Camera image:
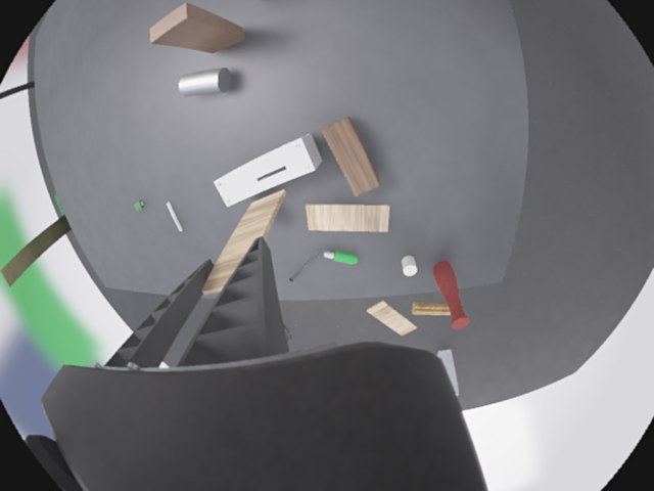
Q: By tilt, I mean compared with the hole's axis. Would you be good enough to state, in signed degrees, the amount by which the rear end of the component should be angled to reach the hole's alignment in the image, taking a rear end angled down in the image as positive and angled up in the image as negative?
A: -7.3°
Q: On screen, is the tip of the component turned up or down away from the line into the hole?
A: up
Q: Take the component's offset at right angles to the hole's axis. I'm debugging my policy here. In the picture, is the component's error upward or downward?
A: Downward
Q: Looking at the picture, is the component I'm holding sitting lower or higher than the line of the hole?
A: lower
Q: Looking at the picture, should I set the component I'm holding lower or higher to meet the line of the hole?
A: higher
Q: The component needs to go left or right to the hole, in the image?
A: Left
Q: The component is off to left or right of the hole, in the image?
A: Right
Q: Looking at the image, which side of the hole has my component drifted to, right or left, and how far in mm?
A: Right, 10.3 mm
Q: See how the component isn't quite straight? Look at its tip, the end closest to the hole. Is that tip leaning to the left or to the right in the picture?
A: Left
